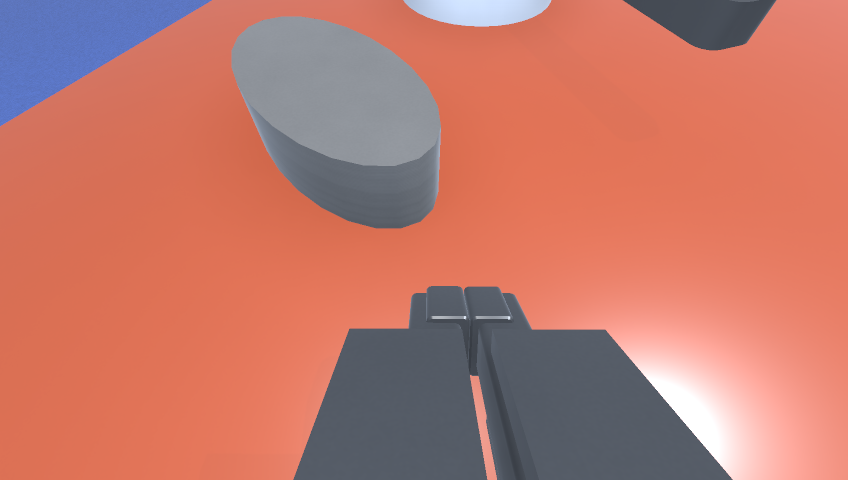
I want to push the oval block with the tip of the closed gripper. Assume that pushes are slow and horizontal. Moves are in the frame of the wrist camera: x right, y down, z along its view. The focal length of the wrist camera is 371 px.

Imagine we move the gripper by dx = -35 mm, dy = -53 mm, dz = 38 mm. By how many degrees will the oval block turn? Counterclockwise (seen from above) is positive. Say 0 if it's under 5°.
0

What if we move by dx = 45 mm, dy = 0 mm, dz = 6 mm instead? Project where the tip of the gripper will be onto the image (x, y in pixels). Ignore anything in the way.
(615, 308)

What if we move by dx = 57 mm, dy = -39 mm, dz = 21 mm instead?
(627, 183)
